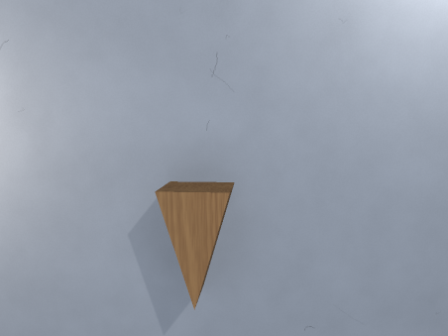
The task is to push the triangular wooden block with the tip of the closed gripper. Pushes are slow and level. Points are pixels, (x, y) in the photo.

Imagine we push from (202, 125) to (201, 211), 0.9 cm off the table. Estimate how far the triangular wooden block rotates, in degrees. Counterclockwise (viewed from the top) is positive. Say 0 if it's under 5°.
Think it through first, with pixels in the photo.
In the photo, it goes mostly down.
The center of mass is at (198, 224). Projected to the push's height, it's at (201, 220).
The push's line passes through the center of mass.
Pushing down, through the center of mass, slides it with almost no turn.
Answer: 0
